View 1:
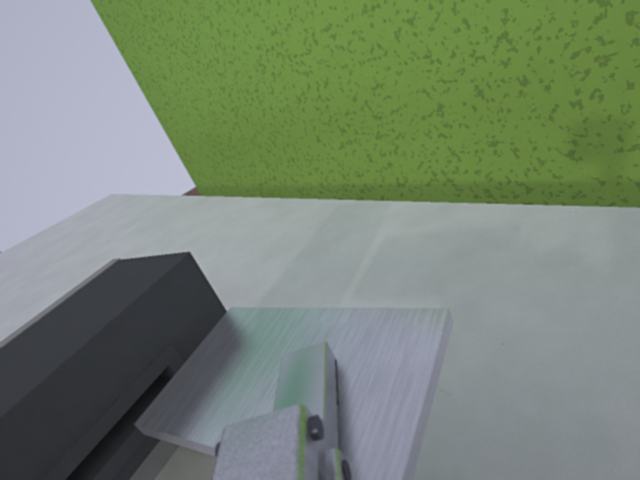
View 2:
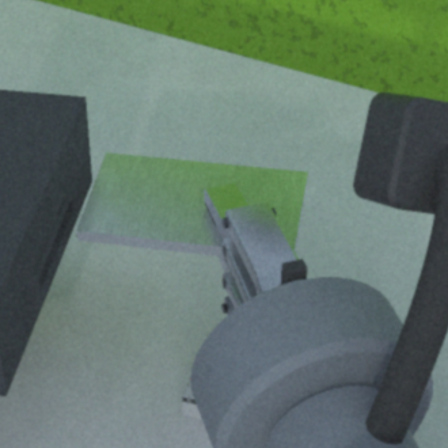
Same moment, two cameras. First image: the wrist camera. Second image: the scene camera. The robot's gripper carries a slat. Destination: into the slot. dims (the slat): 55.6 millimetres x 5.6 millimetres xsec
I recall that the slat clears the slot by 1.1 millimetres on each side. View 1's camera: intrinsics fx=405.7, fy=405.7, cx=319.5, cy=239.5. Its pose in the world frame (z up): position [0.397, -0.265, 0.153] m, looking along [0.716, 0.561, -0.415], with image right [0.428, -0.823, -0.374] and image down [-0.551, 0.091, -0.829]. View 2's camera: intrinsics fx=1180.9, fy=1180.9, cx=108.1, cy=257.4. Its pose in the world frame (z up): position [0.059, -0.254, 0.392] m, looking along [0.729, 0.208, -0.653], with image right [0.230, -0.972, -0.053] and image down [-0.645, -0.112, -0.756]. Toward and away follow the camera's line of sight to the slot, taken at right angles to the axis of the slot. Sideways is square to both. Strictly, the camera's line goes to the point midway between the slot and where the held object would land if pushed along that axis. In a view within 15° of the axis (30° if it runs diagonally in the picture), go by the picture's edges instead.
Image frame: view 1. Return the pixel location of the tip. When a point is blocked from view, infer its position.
(192, 363)

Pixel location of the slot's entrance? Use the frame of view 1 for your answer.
(114, 439)

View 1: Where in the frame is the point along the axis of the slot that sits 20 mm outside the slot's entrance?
(149, 451)

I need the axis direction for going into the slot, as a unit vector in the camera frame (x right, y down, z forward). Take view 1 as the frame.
[-0.82, 0.09, 0.56]

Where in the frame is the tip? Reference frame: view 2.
(92, 195)

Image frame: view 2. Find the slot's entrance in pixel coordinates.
(57, 241)

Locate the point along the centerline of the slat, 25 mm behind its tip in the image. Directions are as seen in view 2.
(146, 200)

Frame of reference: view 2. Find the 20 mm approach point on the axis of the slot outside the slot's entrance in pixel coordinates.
(102, 246)

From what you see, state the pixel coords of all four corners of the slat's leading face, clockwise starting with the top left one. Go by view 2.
(105, 152), (106, 162), (77, 240), (76, 230)

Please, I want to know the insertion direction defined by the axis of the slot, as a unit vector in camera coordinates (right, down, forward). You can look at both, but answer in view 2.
[-0.97, -0.11, 0.21]

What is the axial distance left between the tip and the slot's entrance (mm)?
7.2 mm

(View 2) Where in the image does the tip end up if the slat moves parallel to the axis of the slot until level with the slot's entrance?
(76, 193)

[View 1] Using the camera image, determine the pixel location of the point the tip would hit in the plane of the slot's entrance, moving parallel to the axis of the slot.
(180, 361)

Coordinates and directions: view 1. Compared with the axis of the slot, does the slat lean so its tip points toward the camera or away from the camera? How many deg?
0°

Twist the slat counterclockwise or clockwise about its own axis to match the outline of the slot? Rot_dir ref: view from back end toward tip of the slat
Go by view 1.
Clockwise

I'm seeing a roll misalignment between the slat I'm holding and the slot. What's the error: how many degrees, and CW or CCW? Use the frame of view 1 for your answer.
2° CCW

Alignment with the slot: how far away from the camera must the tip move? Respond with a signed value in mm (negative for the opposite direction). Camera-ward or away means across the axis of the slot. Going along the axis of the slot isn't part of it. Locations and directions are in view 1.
-15.4

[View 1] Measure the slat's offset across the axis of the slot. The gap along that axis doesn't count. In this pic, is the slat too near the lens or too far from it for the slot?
Too far

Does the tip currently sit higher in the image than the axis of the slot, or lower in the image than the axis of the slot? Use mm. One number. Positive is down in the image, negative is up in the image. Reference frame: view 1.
-29.3

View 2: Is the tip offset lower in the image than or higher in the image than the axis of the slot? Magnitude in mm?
Higher, 21.9 mm

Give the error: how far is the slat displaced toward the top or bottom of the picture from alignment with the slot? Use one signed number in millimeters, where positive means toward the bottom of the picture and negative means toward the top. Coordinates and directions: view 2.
-21.9 mm
